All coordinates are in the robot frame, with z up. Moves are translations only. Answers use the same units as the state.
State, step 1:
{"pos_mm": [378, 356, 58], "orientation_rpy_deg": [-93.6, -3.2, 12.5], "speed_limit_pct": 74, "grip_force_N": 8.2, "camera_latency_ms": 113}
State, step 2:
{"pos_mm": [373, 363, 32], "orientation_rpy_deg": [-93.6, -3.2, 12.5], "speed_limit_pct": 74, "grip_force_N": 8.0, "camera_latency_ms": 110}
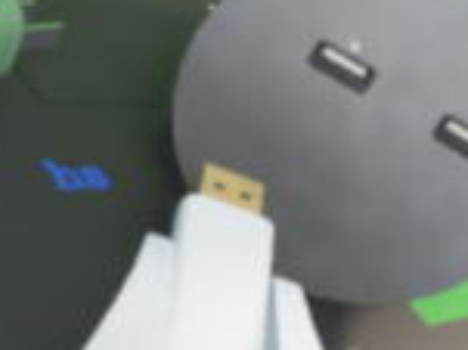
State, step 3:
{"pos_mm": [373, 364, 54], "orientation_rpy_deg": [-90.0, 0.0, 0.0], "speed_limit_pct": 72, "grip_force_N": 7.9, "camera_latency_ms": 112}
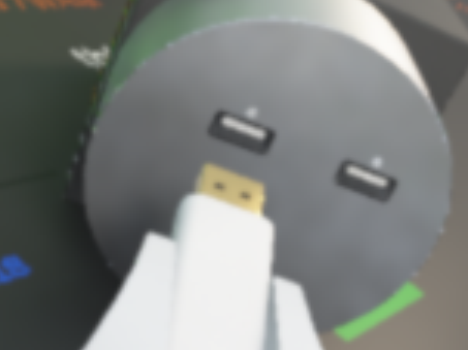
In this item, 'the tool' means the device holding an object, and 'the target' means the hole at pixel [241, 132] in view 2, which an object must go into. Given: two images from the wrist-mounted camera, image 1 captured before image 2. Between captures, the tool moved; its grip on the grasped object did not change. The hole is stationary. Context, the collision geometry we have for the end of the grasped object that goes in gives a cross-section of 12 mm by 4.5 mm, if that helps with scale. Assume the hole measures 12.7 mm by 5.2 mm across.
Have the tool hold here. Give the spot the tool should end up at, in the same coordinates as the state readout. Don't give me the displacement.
[373, 364, 54]

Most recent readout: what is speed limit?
72%
